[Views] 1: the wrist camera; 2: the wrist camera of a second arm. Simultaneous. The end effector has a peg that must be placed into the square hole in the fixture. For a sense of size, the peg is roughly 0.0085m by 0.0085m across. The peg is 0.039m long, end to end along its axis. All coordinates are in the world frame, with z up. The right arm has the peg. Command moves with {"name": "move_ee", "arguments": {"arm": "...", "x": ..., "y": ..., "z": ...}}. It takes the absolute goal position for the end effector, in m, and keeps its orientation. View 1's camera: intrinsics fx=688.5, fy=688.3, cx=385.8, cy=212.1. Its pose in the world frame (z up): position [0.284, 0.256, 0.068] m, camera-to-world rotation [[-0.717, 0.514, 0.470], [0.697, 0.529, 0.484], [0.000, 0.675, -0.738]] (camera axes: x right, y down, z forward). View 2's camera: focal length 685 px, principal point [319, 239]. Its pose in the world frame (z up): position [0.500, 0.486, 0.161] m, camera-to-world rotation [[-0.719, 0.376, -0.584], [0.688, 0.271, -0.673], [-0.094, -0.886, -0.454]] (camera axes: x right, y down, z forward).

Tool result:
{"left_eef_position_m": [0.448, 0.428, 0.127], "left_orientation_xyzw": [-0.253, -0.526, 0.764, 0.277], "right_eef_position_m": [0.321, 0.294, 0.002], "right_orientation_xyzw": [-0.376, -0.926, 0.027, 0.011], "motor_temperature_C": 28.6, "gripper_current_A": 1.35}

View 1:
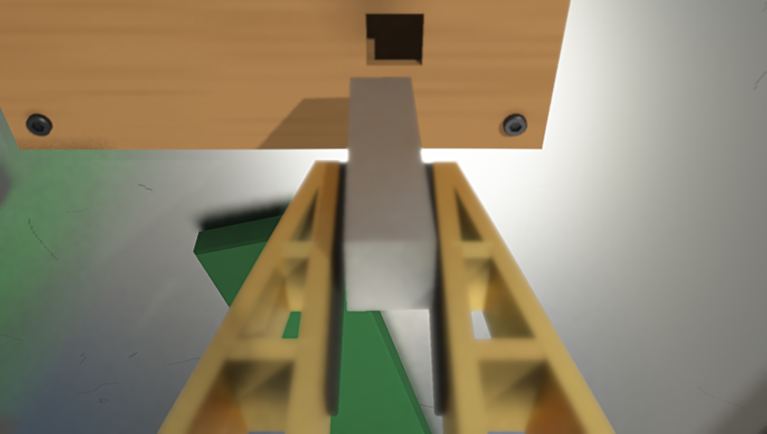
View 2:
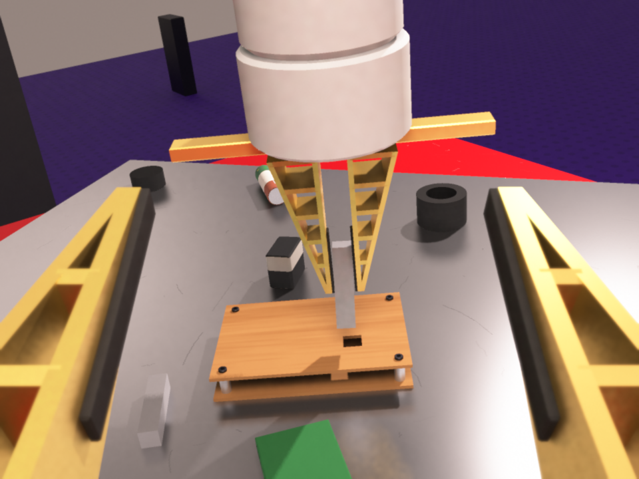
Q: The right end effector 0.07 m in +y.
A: {"name": "move_ee", "arguments": {"arm": "right", "x": 0.321, "y": 0.364, "z": 0.002}}

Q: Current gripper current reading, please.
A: 1.35 A
